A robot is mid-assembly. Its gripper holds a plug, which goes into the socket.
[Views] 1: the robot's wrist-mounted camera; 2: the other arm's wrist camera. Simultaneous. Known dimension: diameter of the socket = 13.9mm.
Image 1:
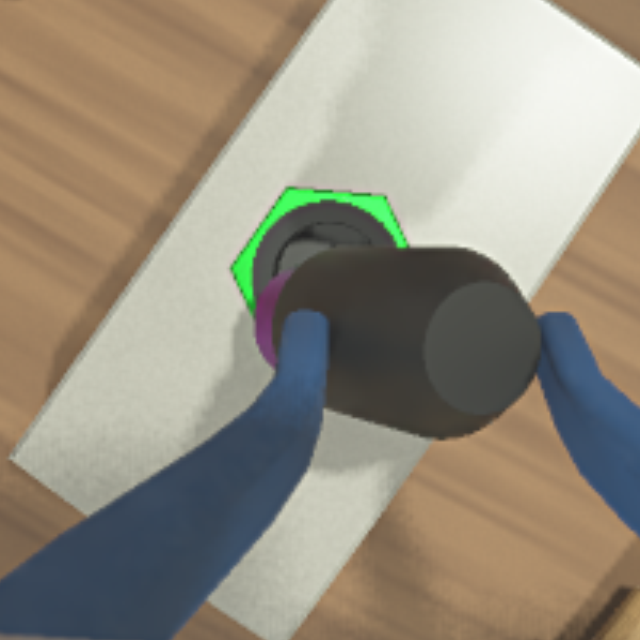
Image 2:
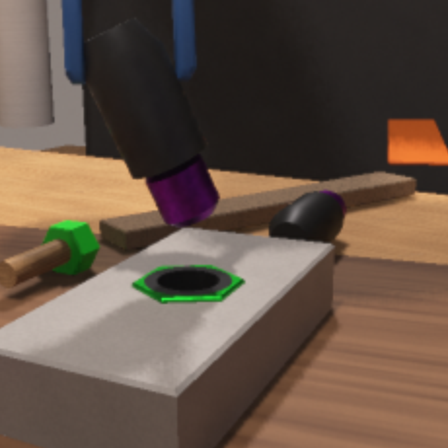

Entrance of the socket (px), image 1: (328, 277)
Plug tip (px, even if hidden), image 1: (303, 321)
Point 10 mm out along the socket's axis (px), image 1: (326, 278)
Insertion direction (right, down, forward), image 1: [0.00, 0.14, 0.99]
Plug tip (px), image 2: (195, 216)
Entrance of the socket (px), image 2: (188, 280)
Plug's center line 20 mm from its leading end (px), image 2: (157, 135)
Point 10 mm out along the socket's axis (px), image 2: (187, 236)
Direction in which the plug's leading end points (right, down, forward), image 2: [0.42, 0.86, 0.27]
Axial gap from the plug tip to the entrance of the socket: 13 mm
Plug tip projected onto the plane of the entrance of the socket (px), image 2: (196, 272)
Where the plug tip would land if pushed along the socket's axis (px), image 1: (307, 316)

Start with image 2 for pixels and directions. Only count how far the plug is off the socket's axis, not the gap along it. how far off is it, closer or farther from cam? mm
farther, 5 mm

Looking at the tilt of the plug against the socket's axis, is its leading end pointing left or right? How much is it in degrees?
23 degrees right

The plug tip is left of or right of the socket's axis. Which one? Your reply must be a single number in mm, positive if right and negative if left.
2

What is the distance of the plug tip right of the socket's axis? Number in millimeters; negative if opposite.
2

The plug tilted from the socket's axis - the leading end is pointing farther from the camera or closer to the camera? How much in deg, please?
3 degrees farther

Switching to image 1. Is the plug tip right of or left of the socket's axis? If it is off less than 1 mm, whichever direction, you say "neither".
Left

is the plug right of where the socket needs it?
no
